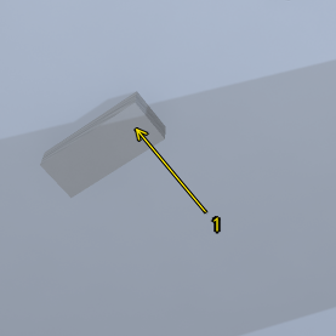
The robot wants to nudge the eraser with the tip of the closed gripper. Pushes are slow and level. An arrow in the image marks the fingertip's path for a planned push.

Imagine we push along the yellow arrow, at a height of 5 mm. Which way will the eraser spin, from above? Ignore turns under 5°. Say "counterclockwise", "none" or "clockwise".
counterclockwise
